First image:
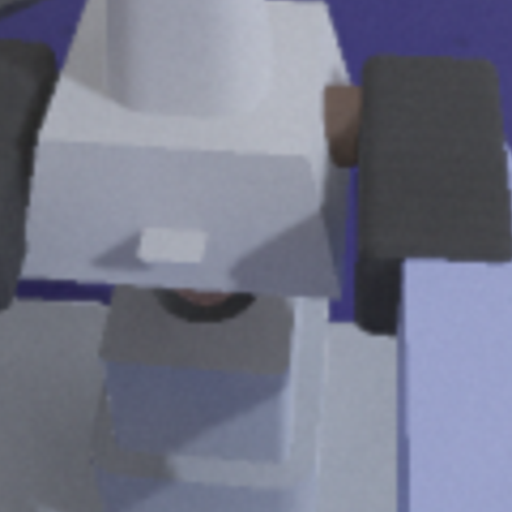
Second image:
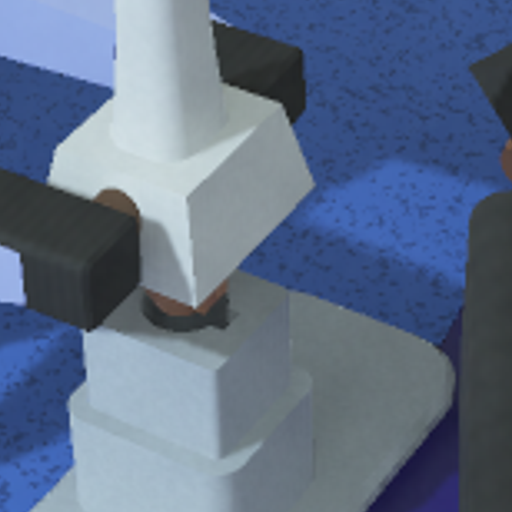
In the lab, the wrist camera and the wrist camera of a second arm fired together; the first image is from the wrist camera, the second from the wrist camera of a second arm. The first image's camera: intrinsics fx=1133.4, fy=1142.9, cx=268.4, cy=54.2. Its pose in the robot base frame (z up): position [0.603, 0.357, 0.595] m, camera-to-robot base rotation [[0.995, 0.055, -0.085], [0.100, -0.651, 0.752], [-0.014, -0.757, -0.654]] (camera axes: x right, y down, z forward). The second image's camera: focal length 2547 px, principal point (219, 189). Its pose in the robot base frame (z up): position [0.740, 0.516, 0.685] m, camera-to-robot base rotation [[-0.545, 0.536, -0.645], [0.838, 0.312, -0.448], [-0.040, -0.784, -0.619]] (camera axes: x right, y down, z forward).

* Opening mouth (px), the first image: (207, 276)
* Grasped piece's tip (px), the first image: (207, 279)
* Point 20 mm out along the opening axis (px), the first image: (191, 72)
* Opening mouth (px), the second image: (184, 302)
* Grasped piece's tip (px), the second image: (181, 300)
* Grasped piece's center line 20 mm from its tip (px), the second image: (170, 131)
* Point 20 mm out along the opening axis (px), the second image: (174, 134)
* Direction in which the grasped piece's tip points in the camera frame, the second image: [0.04, 0.78, 0.62]
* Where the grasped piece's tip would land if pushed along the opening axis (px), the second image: (181, 301)
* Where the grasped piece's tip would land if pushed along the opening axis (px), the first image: (207, 280)
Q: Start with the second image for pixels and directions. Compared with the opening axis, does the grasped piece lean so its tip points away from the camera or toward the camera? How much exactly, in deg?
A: 0.0 degrees
